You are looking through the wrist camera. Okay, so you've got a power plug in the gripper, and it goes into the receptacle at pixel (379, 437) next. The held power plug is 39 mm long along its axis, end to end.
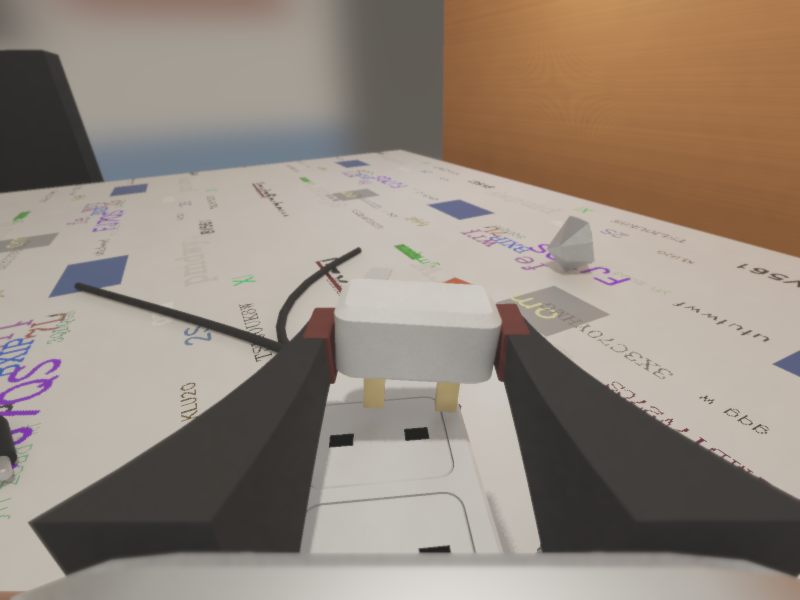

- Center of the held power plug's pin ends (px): [409, 406]
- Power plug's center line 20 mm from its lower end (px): [413, 353]
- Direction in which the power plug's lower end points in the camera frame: [-0.05, 0.89, 0.46]
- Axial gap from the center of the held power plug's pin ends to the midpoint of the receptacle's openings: 2.9 mm
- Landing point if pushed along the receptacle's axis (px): [409, 413]
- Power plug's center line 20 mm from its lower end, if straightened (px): [407, 353]
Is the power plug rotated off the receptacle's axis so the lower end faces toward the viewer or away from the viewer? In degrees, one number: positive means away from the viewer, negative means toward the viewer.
0
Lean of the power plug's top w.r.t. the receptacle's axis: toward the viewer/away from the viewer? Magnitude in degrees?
0 deg
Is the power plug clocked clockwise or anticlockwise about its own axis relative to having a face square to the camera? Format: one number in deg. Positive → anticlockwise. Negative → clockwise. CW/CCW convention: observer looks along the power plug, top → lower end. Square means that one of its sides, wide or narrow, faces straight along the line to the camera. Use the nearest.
3
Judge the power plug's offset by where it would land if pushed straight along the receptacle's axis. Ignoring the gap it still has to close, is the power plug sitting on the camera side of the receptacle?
No
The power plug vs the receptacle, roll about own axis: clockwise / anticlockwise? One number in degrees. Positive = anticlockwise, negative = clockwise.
-6
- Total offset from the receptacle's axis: 13.0 mm
